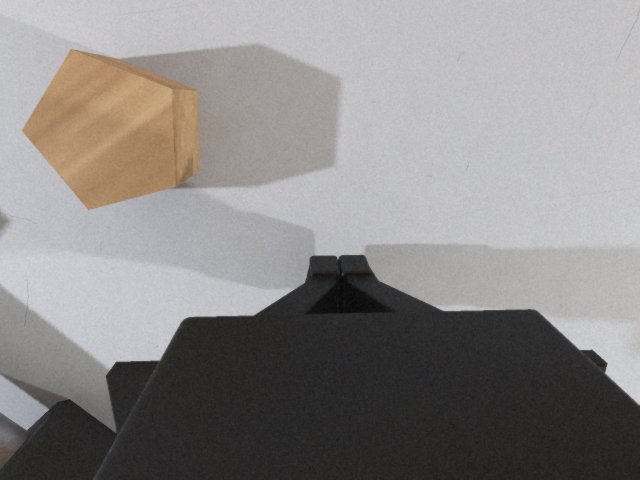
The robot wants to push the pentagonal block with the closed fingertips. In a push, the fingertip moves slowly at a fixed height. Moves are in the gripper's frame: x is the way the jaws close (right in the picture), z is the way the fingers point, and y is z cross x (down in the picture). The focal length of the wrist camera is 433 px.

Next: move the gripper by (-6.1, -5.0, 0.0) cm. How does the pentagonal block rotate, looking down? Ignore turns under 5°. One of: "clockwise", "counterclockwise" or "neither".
neither

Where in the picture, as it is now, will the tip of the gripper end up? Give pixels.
(146, 144)

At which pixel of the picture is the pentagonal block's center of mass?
(127, 131)
